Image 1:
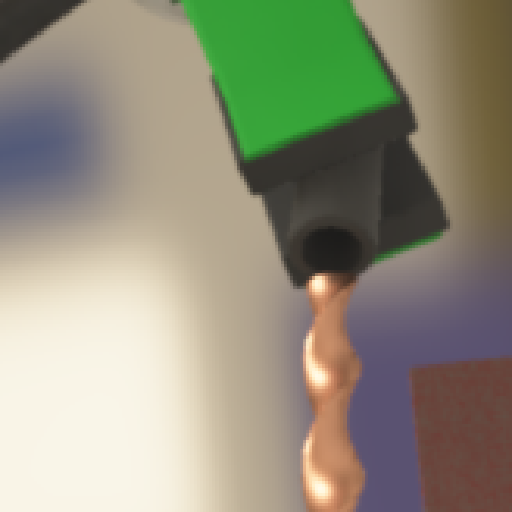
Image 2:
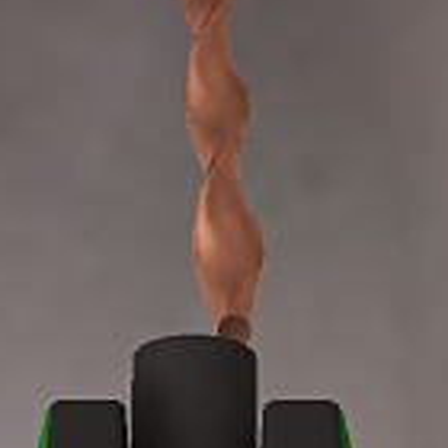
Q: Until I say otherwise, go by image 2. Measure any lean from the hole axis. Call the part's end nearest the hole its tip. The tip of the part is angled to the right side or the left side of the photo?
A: It is angled to the right side.
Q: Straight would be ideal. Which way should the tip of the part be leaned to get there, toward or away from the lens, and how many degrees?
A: Away from the lens, 5°
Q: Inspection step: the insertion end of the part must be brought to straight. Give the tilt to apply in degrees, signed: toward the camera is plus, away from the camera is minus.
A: -5°
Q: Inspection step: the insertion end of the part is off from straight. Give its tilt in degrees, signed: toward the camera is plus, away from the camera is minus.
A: 5°
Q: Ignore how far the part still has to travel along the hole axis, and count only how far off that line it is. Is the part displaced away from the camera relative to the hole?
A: No
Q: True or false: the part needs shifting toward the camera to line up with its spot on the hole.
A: False
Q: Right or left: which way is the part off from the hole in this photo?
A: It's off to the right.
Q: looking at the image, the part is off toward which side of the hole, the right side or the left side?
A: the right side
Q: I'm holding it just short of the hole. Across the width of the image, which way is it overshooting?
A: To the right.
